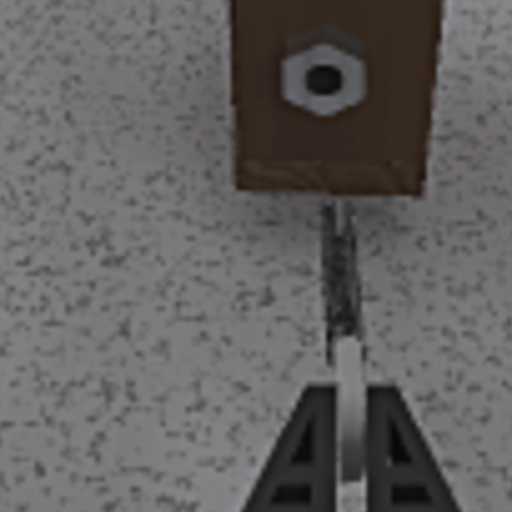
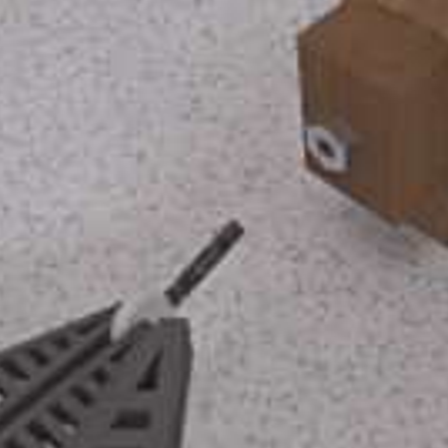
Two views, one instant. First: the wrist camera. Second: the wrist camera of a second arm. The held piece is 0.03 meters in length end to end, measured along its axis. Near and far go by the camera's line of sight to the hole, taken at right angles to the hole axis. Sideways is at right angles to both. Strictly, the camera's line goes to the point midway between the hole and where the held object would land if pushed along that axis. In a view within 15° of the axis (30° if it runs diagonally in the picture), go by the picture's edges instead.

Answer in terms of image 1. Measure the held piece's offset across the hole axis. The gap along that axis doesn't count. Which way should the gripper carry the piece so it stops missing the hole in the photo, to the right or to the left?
It should carry it to the left.
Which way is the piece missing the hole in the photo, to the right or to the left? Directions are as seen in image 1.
It's missing it to the right.
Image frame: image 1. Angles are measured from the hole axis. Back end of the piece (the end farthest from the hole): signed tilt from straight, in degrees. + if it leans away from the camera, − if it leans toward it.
9°
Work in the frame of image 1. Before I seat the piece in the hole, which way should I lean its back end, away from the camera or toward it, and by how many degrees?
Toward the camera, by 9 degrees.
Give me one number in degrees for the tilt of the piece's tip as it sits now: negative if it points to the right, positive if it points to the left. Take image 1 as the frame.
+4°
